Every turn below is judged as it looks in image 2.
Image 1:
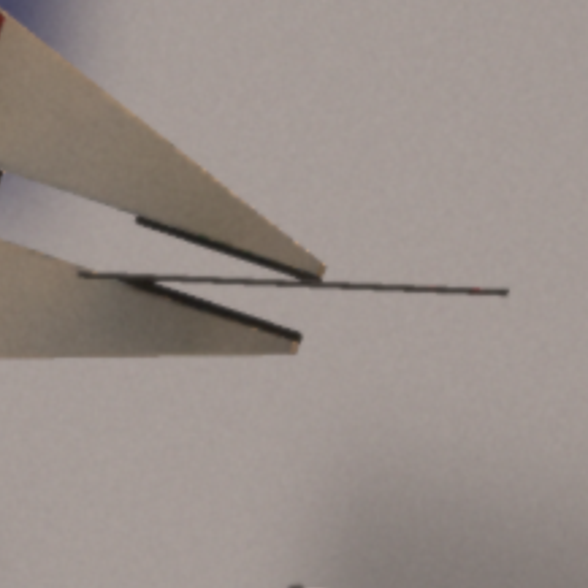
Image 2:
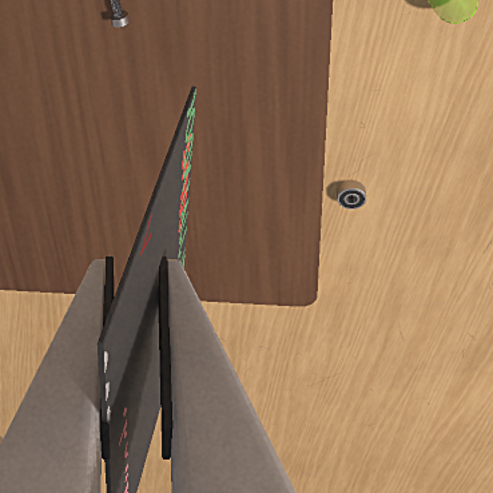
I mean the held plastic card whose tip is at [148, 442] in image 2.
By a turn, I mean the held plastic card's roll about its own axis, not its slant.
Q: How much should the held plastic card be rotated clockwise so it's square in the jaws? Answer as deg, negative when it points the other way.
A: -16
